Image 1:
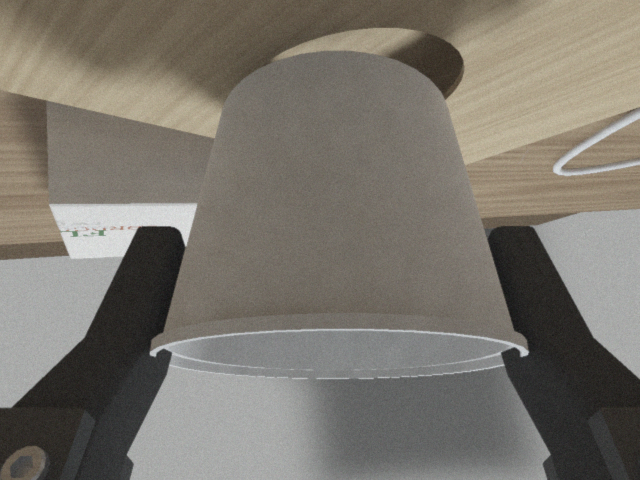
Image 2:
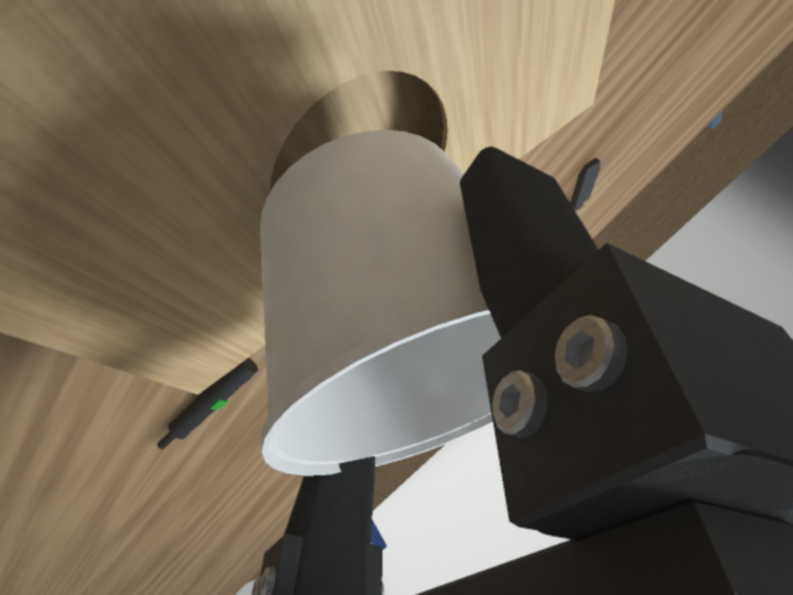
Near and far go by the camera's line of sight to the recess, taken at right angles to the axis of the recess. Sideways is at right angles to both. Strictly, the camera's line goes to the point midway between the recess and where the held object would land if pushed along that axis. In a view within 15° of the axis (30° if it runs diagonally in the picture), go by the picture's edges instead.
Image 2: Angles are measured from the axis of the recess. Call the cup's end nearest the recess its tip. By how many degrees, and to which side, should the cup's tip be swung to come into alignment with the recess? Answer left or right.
13 degrees, left
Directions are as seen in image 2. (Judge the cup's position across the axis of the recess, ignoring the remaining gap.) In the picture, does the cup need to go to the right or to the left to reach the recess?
It needs to go to the right.
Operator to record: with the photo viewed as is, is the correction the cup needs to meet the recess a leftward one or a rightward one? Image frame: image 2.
Rightward
